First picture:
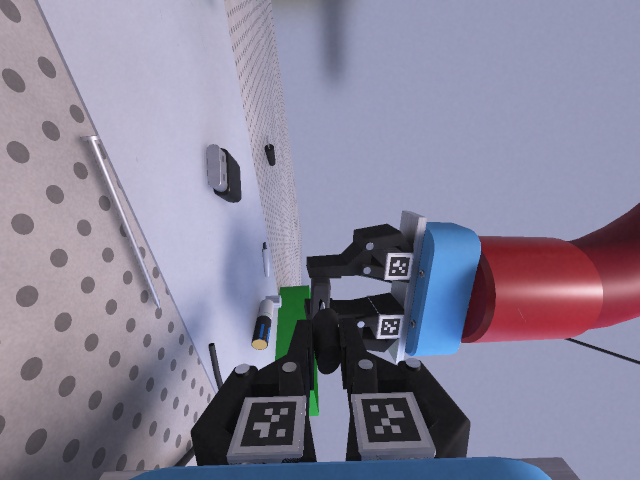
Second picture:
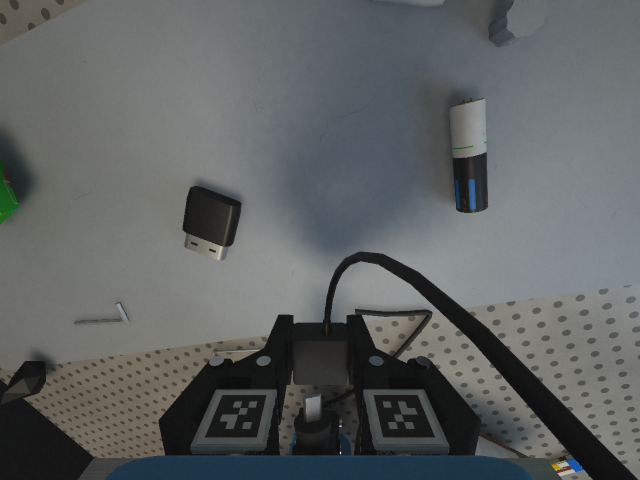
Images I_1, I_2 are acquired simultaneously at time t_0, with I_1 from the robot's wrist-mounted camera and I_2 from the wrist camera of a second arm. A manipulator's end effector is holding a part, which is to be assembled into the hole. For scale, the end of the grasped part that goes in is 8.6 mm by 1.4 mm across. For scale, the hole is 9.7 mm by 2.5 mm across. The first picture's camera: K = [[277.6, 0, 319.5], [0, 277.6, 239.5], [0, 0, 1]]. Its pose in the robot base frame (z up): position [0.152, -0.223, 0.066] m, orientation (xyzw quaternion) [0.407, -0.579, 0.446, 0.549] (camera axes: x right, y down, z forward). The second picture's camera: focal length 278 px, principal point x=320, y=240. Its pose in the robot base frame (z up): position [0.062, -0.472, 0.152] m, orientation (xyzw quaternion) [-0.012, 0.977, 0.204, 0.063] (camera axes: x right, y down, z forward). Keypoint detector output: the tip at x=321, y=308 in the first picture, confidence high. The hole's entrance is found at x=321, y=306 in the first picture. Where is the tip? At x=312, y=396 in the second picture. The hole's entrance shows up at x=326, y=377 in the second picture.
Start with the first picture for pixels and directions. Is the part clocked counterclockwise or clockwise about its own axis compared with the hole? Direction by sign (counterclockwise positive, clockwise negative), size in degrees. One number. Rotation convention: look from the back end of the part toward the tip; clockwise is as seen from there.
-13

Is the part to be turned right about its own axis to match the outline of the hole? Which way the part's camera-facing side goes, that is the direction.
No

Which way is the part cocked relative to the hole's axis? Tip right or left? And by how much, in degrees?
2° left

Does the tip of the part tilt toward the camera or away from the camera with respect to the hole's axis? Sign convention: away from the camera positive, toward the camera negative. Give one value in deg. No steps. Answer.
-1

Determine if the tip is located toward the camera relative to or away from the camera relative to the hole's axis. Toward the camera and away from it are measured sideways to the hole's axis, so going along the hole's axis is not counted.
Toward

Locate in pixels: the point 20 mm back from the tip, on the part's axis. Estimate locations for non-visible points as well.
x=324, y=330

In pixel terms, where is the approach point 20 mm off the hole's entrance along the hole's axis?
x=322, y=326

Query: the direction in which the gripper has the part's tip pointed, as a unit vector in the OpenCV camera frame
[-0.07, -0.28, 0.96]

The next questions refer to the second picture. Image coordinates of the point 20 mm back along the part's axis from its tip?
x=313, y=426

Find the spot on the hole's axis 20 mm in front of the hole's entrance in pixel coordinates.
x=325, y=408

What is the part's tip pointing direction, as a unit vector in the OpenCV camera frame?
[-0.01, -0.94, -0.35]

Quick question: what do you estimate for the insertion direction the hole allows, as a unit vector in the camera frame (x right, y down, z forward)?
[0.00, -0.92, -0.39]

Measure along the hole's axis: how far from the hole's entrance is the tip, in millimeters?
12.6 mm

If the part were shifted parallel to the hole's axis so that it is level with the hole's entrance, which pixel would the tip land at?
x=312, y=376

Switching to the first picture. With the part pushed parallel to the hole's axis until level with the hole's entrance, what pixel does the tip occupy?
x=320, y=297
